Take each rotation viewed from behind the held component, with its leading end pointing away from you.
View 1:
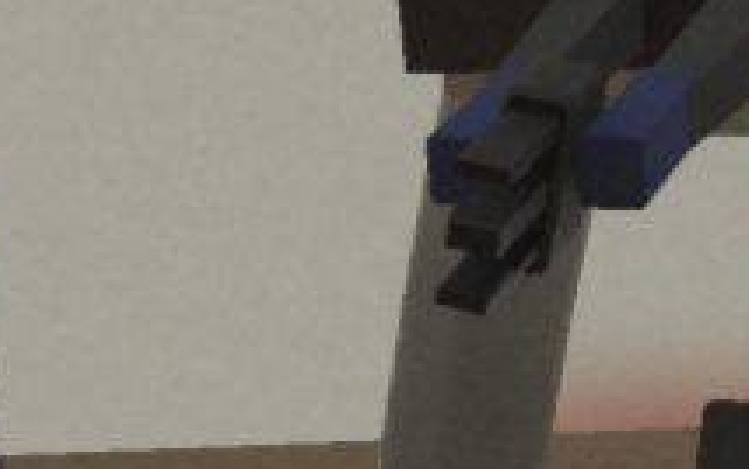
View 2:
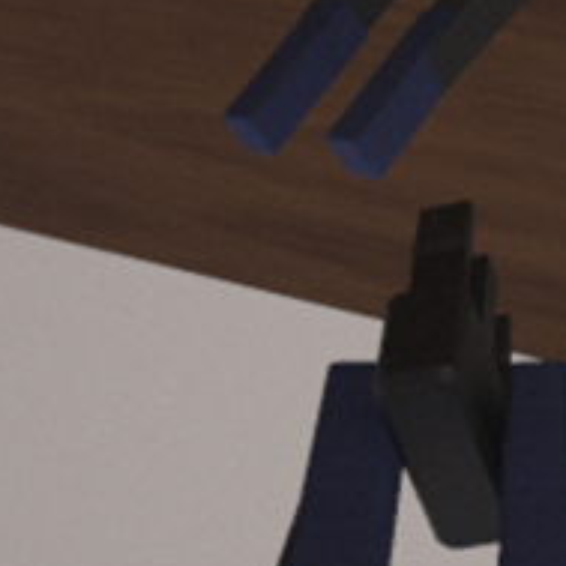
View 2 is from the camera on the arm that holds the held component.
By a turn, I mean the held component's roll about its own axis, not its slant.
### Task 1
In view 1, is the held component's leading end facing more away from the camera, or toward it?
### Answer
toward
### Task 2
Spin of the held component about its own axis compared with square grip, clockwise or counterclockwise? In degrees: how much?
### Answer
counterclockwise, 13.6°
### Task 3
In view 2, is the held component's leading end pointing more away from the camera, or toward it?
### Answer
away
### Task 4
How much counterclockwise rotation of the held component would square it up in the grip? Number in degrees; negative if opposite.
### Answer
-13.6
